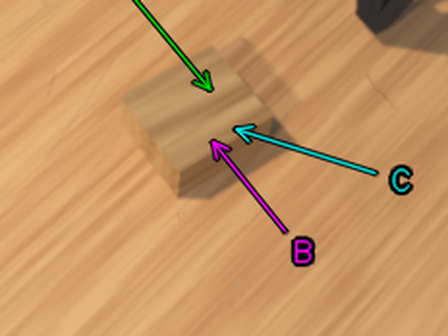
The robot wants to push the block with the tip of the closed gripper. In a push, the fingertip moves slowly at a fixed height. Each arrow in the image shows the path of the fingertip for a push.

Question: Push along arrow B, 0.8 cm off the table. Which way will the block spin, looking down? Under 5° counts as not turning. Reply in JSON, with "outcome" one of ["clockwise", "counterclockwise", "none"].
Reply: {"outcome": "none"}
